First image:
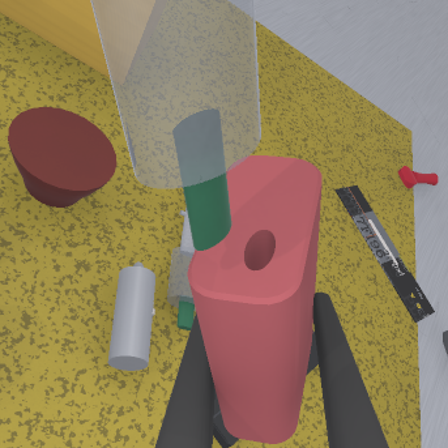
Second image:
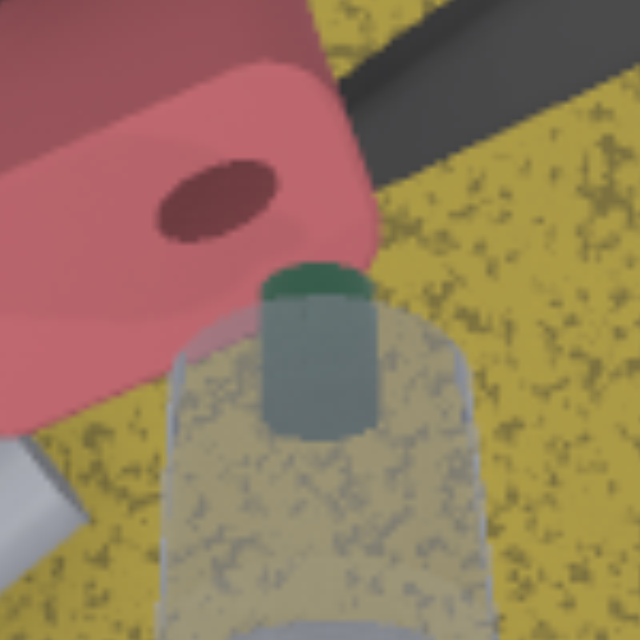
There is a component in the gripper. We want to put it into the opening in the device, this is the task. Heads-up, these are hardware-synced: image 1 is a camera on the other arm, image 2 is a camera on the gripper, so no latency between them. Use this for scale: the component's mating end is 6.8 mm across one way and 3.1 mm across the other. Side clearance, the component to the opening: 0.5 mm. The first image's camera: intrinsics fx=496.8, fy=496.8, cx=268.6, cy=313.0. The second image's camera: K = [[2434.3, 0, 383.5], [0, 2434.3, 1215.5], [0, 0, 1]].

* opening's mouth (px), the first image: [259, 249]
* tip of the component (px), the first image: [213, 236]
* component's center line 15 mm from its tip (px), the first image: [195, 114]
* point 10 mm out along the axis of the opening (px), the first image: [255, 189]
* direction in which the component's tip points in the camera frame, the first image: [0.04, 0.70, 0.71]
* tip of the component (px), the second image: [317, 285]
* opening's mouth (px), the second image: [216, 201]
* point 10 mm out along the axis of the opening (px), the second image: [233, 272]
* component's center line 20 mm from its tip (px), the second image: [322, 473]
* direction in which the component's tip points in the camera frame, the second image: [-0.03, -0.75, 0.66]
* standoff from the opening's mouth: 5.4 mm
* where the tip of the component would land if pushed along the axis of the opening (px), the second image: [306, 248]
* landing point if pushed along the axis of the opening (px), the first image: [218, 266]
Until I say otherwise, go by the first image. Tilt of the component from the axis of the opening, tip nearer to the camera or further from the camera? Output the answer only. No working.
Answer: nearer
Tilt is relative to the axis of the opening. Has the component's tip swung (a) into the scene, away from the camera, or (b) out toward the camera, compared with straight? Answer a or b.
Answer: b
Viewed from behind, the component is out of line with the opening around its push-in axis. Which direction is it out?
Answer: Clockwise
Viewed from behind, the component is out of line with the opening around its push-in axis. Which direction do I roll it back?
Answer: Counterclockwise
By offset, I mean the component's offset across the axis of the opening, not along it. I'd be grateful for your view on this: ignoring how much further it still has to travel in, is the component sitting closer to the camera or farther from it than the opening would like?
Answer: closer
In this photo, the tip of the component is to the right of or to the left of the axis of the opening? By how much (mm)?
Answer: 5.7 mm left
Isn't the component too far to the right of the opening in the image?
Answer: No
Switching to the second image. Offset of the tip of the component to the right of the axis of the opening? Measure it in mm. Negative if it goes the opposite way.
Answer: 4.5
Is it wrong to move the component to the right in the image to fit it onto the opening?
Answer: Yes
